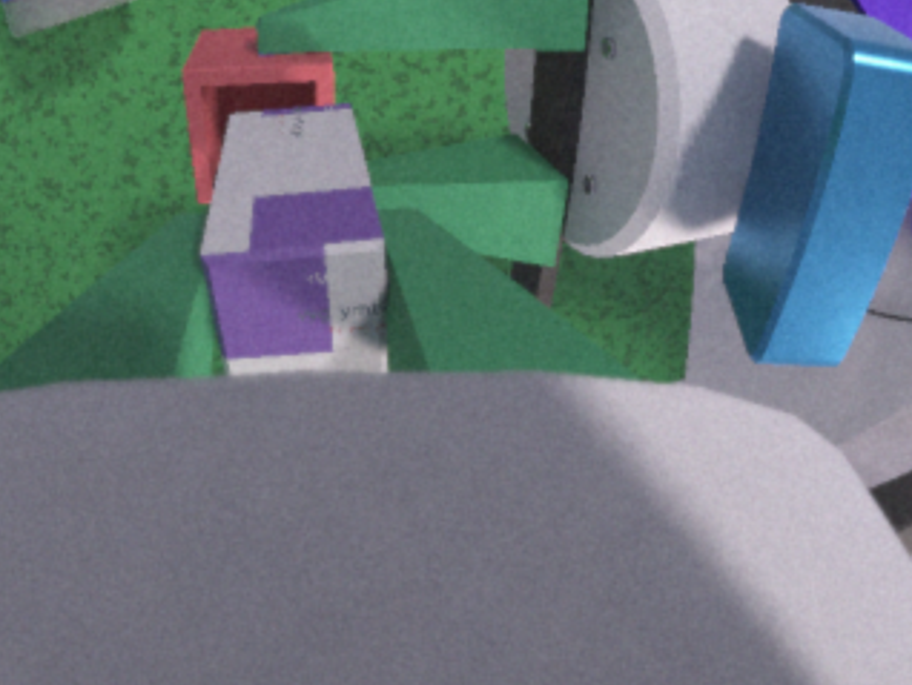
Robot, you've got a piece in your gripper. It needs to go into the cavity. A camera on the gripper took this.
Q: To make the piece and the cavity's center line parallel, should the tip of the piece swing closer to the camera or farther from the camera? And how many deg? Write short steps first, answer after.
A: If it were straight, the piece would be seen about 25° from end-on
It's seen about 25° from end-on
Its rear end leans 25 - 25 = 0°
=> 0 degrees

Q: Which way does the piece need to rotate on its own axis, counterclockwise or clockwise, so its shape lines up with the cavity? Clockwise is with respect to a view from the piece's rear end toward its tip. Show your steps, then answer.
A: Across its tip, its midline runs from (243, 165) to (348, 155)
Matched to the cavity, that would run from (243, 163) to (348, 158)
So it's rolled about 3° counterclockwise
=> clockwise

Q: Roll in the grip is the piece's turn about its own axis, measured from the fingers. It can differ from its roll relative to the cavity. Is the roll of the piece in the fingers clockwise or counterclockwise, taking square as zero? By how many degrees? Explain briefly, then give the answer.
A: Across its tip, its midline runs from (243, 165) to (348, 155)
Square in the fingers, that would run from (243, 162) to (348, 159)
So it's rolled about 4° counterclockwise
=> counterclockwise, 4 degrees

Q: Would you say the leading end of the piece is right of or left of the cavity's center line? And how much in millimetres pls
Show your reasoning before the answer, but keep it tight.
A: Tip at (295, 160), cavity at (261, 136)
Gap along the axis ≈ 9.1 mm
Pushed straight in, it lands at (295, 142)
Its miss has a component of 33.8 px right
Scale that way ≈ 4.74 px/mm
Offset = 33.8 / 4.74 = 7.1 mm
=> right, 7.1 mm
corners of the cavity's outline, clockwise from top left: (200, 86), (316, 80), (319, 184), (211, 189)
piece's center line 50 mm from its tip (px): (300, 318)
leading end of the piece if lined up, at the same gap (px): (260, 154)
